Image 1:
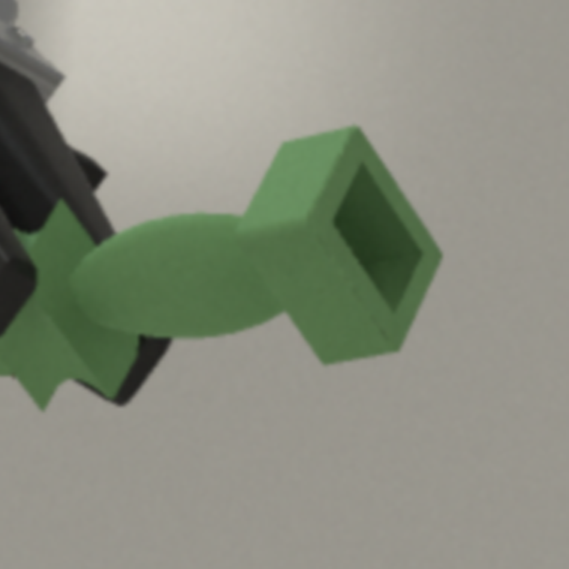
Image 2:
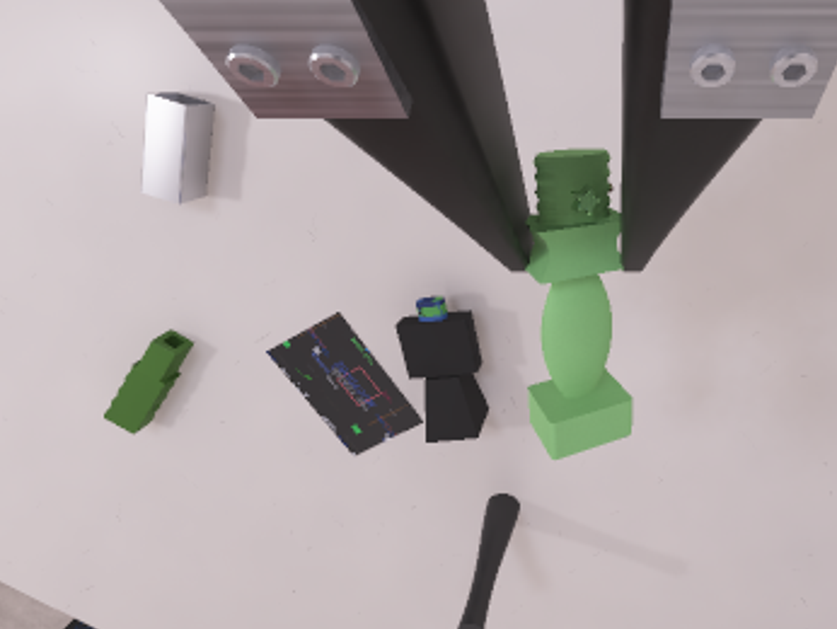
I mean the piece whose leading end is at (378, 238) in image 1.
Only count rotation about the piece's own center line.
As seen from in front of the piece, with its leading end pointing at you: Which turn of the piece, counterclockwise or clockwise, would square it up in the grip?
Counterclockwise
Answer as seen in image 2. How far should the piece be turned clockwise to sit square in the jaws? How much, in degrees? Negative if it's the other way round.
27
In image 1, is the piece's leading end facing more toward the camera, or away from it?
Toward
